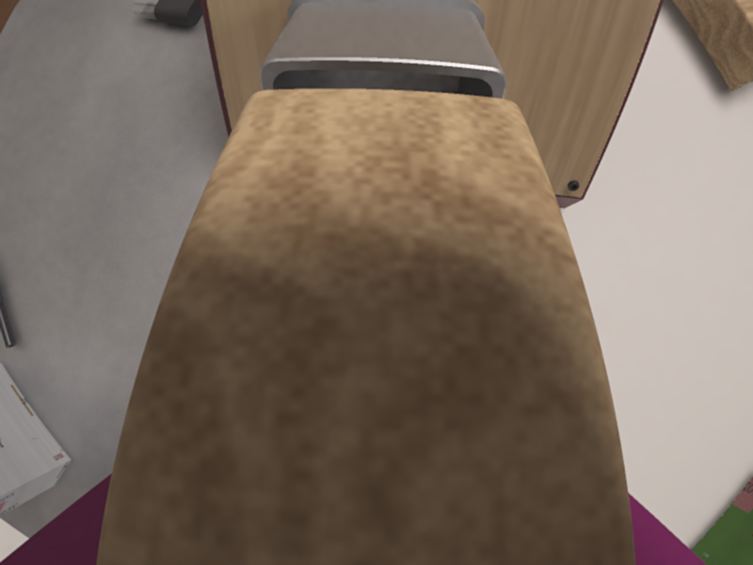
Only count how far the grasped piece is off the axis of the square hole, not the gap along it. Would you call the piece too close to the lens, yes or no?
Yes
